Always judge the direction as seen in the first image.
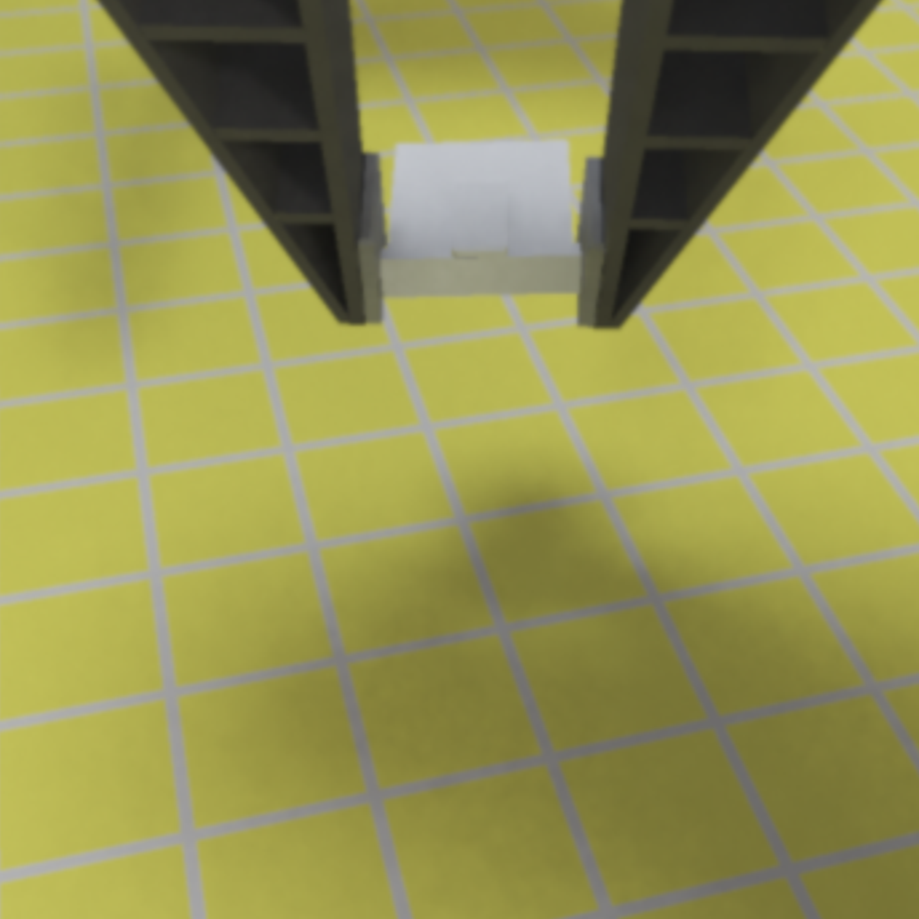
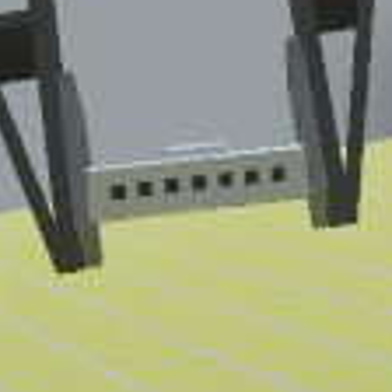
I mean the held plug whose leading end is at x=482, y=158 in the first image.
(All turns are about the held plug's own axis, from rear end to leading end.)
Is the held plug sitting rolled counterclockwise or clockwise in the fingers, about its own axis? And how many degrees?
counterclockwise, 3.0°
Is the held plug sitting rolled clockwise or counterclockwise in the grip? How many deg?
counterclockwise, 3.0°
